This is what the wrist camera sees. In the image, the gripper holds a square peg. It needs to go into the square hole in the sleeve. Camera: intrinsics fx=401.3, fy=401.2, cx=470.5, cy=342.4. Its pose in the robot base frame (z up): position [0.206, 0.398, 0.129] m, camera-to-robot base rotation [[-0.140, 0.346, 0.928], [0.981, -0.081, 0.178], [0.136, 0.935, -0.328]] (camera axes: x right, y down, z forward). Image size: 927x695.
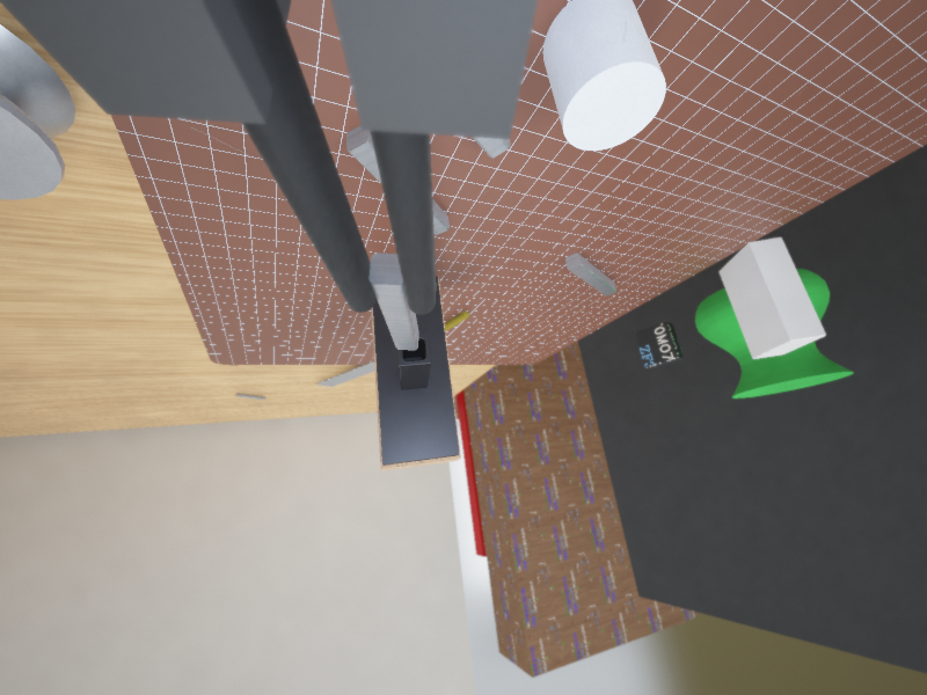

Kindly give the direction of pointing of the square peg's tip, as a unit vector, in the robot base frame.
[1.00, 0.08, -0.04]
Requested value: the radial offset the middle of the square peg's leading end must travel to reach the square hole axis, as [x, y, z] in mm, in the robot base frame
[0.0, 2.9, -0.2]
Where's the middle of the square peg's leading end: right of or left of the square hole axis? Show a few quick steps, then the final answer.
Tip at x=407, y=339, square hole at x=414, y=349
Gap along the axis ≈ 13.9 mm
Pushed straight in, it lands at x=407, y=350
Its miss has a component of 6.4 px left
Scale that way ≈ 2.2 px/mm
Offset = 6.4 / 2.2 = 2.9 mm
Answer: left
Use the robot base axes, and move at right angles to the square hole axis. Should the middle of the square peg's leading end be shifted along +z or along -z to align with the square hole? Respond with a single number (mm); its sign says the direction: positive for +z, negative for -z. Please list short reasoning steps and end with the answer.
Move right ≈ 2.9 mm, along [0.00, 1.00, 0.09]
Move farther from the camera ≈ 0.5 mm, along [0.00, 0.09, -1.00]
z: 2.9 × 0.09 + 0.5 × -1.0 = -0.2 mm
Answer: -0.2
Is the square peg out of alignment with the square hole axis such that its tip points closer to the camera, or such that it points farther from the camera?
farther
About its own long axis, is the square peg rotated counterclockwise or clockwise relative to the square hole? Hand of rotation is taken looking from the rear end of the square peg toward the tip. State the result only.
clockwise
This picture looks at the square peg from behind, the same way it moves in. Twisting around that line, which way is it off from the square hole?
Clockwise.
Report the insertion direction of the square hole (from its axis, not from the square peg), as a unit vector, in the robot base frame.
[1.00, 0.00, 0.00]
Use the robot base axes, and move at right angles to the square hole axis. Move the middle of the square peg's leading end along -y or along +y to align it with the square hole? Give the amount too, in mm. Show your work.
Move right ≈ 2.9 mm, along [0.00, 1.00, 0.09]
Move farther from the camera ≈ 0.5 mm, along [0.00, 0.09, -1.00]
y: 2.9 × 1.0 + 0.5 × 0.09 = 2.9 mm
Answer: +y, 2.9 mm
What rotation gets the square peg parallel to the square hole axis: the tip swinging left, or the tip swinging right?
left
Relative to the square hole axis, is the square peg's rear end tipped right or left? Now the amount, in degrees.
left, 4°
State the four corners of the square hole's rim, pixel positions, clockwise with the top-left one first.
x=401, y=339, x=424, y=337, x=426, y=358, x=403, y=360
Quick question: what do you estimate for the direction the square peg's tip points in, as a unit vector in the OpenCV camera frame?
[-0.07, 0.30, 0.95]
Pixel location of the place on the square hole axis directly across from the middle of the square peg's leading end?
x=414, y=338
